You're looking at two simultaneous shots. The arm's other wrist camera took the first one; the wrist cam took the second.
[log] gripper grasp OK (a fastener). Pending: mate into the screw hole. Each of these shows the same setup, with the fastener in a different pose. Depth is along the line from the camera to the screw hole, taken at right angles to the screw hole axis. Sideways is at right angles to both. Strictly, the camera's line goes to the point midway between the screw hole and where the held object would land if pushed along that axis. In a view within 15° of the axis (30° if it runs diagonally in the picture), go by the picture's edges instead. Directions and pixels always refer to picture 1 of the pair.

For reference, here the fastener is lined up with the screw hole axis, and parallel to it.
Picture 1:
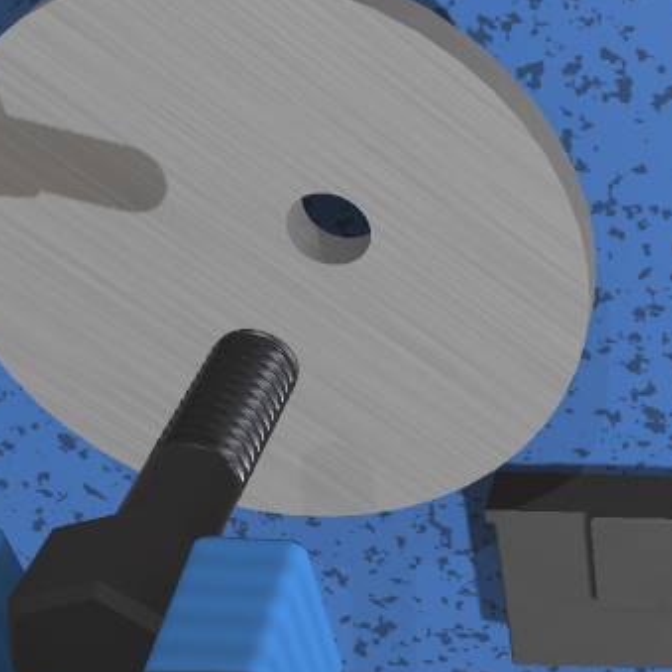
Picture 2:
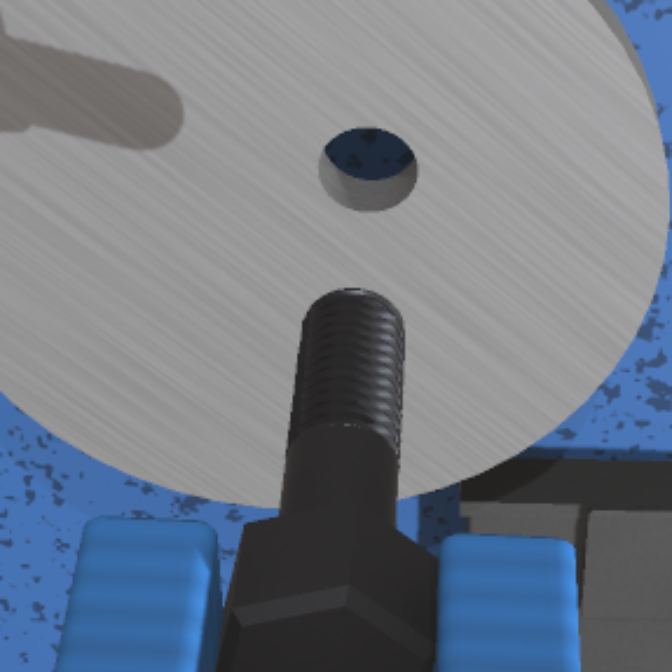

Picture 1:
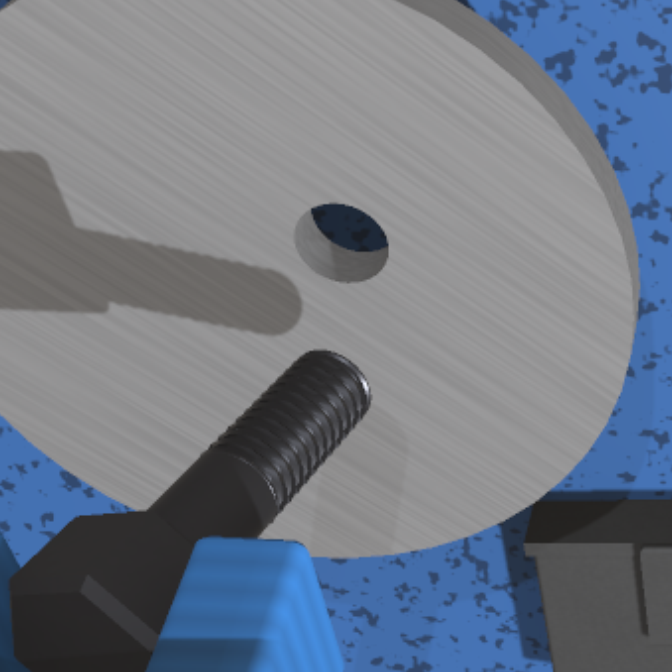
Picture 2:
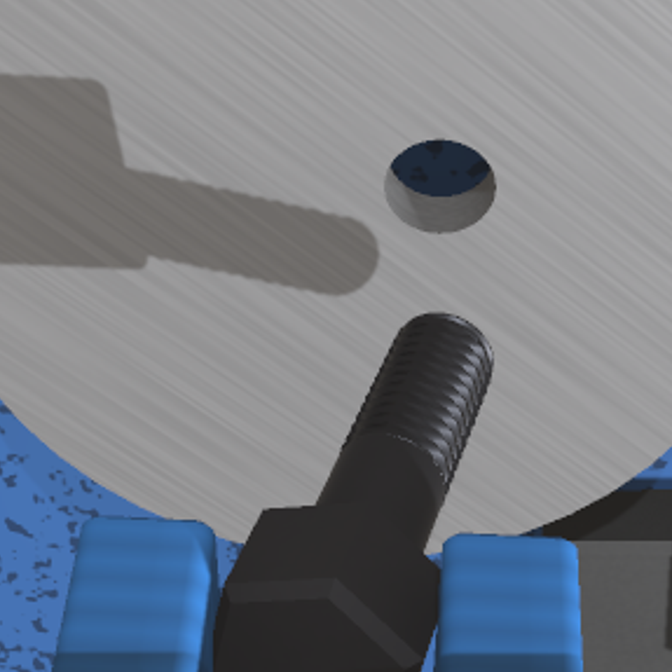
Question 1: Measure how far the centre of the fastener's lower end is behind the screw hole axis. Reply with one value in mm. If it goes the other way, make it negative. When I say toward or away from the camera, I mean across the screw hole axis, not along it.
7
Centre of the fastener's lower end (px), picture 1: (333, 384)
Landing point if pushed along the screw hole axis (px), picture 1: (361, 322)
